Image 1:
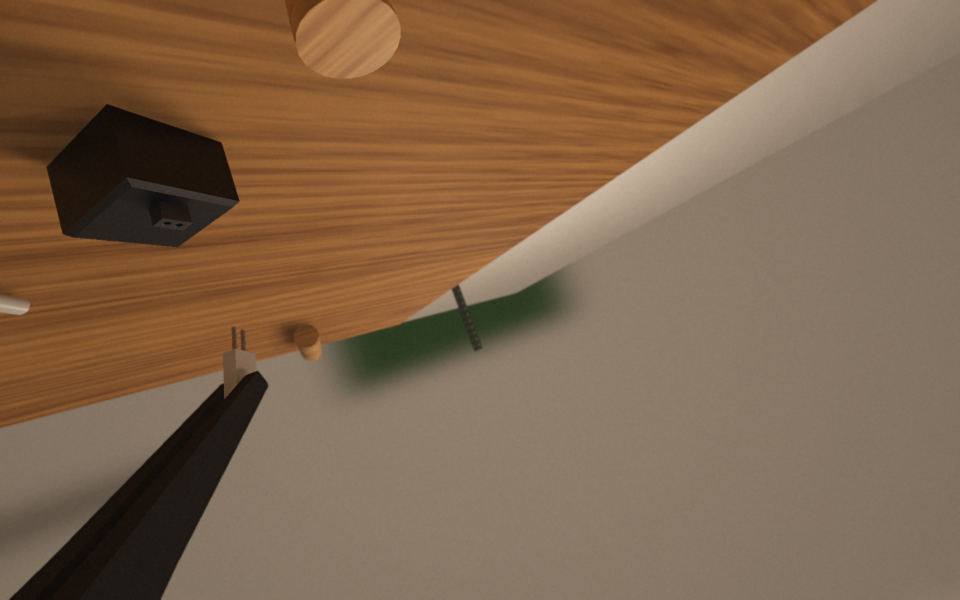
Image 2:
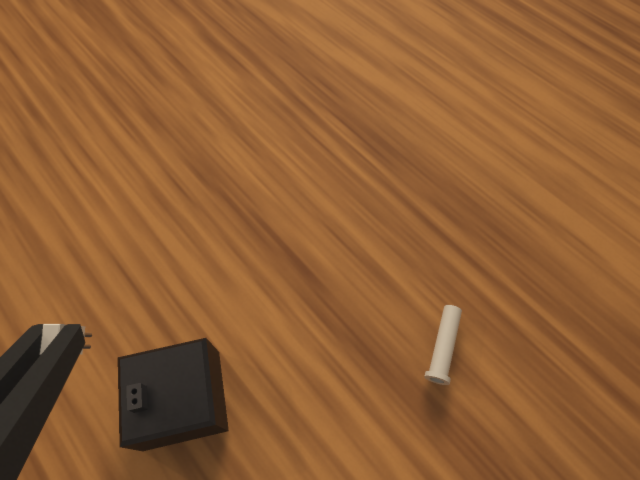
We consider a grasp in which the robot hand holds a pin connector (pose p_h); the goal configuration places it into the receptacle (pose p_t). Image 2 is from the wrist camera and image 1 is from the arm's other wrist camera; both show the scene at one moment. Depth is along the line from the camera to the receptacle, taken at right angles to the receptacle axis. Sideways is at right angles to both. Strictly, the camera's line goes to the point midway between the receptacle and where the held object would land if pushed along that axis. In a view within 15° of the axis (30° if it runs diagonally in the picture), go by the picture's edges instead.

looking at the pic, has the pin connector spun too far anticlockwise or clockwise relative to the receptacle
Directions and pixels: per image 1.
clockwise
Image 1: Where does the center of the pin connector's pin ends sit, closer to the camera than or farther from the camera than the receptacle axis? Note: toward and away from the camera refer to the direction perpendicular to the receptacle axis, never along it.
Farther
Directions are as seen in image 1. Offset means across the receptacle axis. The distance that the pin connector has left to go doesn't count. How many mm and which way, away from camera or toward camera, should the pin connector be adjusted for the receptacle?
6.6 mm toward the camera.
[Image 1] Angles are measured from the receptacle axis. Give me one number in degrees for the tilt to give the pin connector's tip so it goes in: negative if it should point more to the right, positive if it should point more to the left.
+11°
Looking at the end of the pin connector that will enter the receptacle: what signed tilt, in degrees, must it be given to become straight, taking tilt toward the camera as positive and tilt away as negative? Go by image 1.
9°
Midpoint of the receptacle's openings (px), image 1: (173, 224)
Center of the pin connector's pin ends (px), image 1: (238, 328)
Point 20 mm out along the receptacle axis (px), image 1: (190, 285)
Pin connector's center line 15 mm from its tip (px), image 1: (240, 374)
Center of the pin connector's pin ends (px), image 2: (89, 340)
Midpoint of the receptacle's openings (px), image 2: (134, 396)
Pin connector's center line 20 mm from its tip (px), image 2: (54, 339)
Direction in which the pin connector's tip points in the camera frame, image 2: [0.00, 0.22, 0.97]
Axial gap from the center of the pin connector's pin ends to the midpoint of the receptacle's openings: 34.4 mm
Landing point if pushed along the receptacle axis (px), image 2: (132, 366)
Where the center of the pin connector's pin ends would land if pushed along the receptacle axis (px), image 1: (209, 229)
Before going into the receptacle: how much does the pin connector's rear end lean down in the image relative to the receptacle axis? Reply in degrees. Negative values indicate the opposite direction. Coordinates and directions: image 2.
12
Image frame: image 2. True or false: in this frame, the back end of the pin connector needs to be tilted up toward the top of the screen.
True
